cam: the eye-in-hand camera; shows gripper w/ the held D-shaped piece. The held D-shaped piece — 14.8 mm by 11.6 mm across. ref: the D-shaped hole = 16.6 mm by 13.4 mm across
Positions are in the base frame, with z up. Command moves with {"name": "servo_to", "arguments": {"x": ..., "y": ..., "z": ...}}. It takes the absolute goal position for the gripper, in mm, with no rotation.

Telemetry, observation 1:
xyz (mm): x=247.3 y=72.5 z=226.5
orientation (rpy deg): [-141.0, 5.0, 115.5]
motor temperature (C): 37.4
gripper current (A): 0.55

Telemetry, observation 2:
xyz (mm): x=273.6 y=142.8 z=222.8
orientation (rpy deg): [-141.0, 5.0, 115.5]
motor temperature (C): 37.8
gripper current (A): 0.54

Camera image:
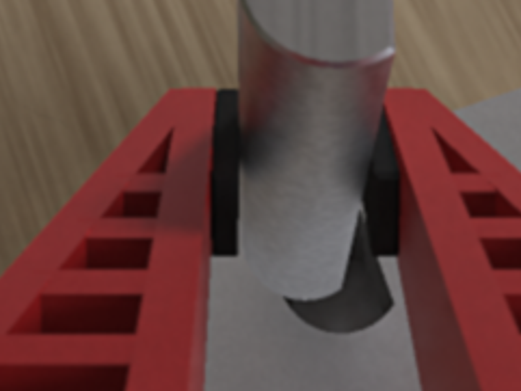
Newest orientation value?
[-141.0, 5.0, 115.5]

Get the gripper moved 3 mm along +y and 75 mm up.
{"name": "servo_to", "arguments": {"x": 273.6, "y": 145.8, "z": 297.8}}

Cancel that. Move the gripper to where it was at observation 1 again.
{"name": "servo_to", "arguments": {"x": 247.3, "y": 72.5, "z": 226.5}}
